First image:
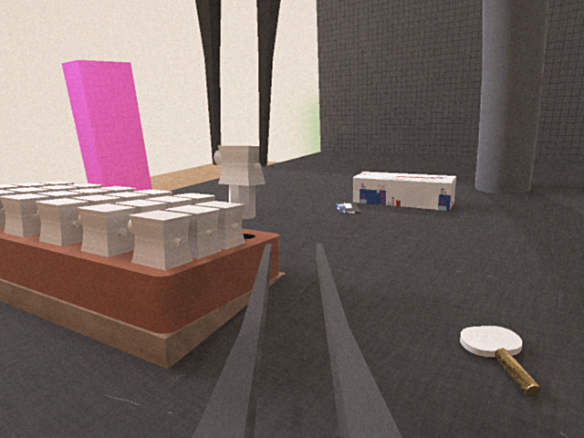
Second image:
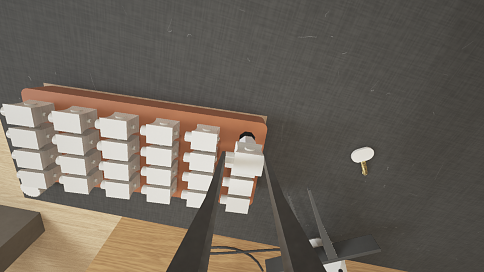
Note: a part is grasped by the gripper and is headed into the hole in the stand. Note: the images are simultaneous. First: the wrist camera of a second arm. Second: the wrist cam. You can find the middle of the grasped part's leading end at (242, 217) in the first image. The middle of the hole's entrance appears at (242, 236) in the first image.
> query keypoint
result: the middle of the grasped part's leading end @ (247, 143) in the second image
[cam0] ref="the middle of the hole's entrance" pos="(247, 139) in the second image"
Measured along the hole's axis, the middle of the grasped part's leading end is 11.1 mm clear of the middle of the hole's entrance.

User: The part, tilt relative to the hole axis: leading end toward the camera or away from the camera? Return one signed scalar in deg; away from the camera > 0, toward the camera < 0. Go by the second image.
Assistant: 0
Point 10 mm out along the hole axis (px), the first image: (242, 219)
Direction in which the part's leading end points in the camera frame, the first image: [-0.02, 0.98, 0.18]
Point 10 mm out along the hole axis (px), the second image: (247, 143)
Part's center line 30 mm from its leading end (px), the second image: (248, 158)
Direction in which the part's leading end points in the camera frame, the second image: [0.00, -0.33, 0.94]
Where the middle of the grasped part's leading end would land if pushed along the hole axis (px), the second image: (246, 139)
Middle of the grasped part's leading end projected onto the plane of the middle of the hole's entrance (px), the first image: (242, 236)
